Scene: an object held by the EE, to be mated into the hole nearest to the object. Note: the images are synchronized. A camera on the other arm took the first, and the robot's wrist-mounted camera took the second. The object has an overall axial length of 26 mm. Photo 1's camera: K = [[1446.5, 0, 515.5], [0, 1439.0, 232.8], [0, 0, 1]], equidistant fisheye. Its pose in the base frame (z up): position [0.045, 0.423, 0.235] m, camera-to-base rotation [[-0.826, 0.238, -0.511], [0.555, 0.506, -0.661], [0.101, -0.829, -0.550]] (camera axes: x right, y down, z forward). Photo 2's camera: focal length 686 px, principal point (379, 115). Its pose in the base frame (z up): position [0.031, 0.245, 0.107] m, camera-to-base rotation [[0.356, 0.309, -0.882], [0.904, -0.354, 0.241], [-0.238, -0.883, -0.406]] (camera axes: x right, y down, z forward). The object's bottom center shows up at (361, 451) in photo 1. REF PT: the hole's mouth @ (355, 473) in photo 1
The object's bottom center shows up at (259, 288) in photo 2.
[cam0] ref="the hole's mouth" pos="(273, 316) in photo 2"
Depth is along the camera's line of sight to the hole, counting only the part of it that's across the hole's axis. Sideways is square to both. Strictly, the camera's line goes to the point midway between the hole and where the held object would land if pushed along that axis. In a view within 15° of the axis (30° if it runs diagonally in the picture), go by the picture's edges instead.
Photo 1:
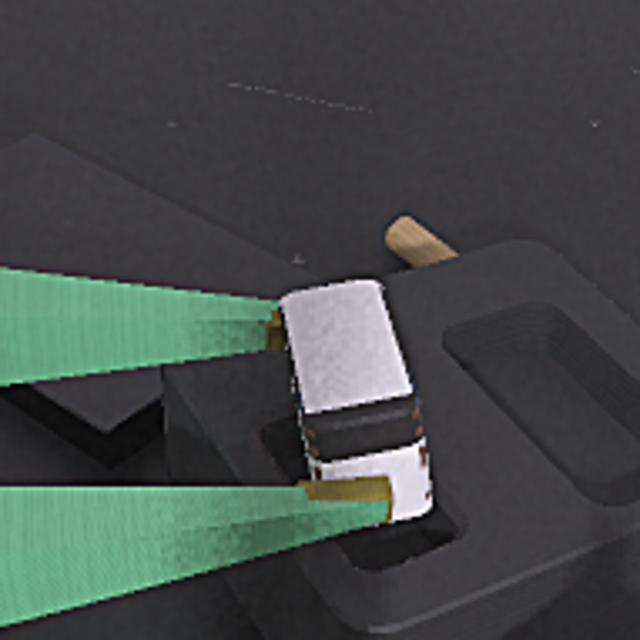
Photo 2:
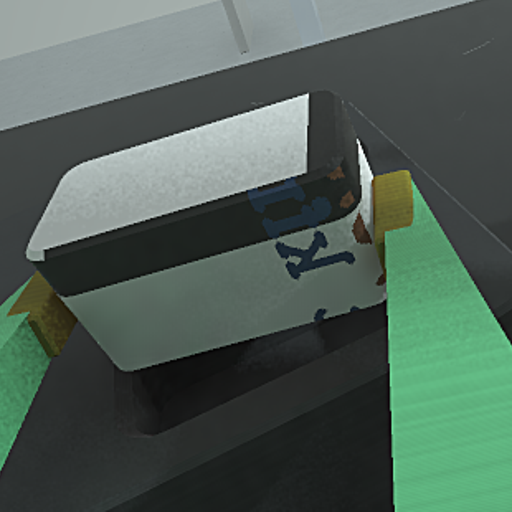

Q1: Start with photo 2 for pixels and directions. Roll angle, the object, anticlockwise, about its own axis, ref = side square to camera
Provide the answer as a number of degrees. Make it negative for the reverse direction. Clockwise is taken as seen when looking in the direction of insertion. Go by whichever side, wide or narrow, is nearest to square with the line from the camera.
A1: -25
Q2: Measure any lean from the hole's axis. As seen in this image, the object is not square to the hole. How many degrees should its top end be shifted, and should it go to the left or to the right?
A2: 7 degrees, to the right
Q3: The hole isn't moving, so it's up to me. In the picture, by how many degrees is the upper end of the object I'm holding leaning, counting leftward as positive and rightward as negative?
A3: 7°
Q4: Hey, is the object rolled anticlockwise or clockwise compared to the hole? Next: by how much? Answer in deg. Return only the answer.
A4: 20° clockwise
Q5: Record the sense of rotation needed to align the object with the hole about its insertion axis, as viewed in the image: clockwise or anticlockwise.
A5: anticlockwise
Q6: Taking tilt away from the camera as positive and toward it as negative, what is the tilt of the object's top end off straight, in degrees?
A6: -7°
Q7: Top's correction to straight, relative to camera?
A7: 7° away from the camera.
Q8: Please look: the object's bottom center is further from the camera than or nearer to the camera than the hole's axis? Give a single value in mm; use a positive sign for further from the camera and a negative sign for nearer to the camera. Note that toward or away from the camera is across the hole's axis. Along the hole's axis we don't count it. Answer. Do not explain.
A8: +1.4
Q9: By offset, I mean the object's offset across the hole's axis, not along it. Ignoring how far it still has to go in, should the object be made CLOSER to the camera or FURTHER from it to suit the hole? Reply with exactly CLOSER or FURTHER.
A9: CLOSER
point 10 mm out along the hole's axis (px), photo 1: (356, 436)
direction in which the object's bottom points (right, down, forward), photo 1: [0.06, 0.85, 0.53]
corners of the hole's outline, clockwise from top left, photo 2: (125, 337), (380, 226), (433, 294), (130, 437)
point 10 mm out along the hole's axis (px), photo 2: (253, 266)
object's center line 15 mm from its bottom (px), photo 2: (219, 220)
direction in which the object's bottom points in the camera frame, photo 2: [0.29, 0.79, 0.53]
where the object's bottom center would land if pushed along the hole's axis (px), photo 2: (269, 312)
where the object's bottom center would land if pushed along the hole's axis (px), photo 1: (360, 470)
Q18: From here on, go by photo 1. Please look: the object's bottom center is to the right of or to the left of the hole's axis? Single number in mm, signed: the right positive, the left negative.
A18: +1.0
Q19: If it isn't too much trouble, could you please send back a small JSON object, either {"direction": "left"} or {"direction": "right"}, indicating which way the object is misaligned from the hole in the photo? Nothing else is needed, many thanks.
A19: {"direction": "right"}
